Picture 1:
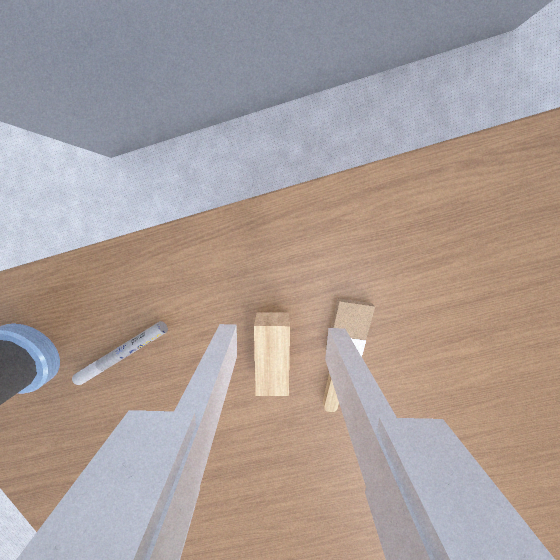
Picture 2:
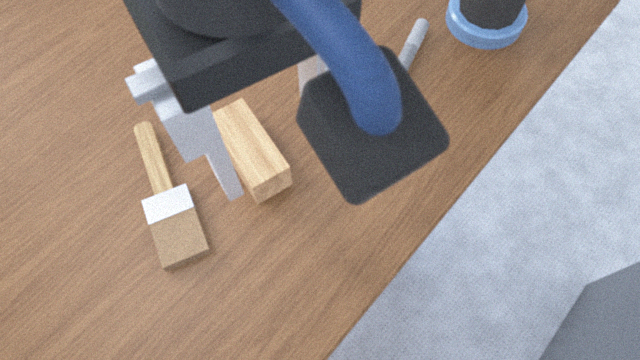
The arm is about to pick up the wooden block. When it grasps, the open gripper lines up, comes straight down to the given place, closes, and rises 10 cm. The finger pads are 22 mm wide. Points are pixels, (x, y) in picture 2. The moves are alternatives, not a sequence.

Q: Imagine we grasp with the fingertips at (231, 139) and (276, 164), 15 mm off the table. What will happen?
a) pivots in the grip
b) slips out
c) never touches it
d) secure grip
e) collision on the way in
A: e

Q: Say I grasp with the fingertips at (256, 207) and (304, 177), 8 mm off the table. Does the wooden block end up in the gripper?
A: Yes.

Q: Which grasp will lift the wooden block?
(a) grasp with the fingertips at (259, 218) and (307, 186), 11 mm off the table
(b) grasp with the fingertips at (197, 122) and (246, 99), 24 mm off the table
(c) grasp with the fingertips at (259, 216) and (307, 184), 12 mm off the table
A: (b)
